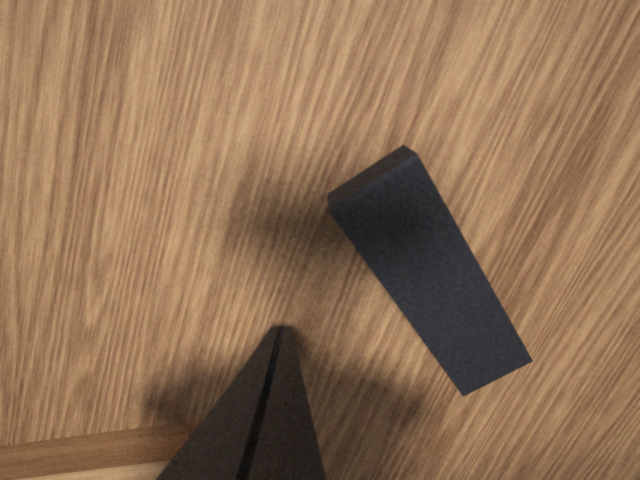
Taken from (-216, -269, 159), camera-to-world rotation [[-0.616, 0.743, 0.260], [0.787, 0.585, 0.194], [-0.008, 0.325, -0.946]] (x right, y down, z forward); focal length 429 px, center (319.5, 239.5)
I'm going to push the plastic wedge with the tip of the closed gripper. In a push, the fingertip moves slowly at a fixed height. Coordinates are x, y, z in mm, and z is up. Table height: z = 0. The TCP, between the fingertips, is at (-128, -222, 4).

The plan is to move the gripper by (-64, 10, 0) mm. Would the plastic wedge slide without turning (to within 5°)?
No

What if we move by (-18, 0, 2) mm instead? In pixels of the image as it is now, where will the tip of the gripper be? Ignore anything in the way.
(307, 314)
